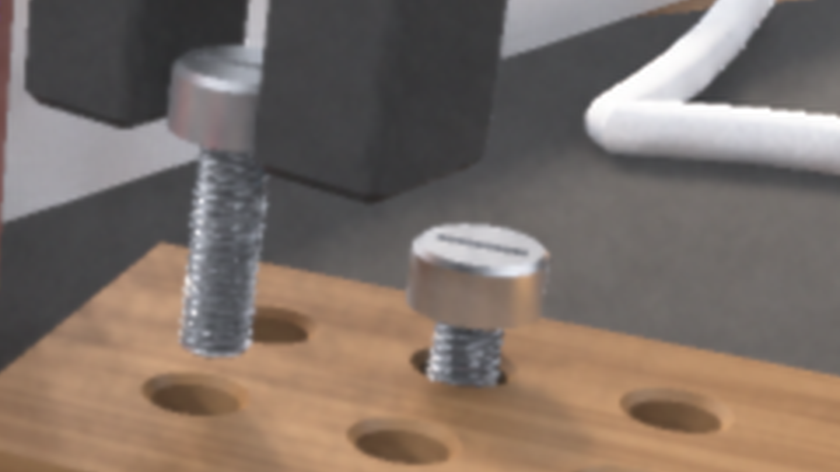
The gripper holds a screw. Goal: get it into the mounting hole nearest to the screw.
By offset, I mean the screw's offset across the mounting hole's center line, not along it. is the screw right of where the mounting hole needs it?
yes
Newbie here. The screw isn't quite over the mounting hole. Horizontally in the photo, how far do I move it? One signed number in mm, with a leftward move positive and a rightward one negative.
+1.1 mm
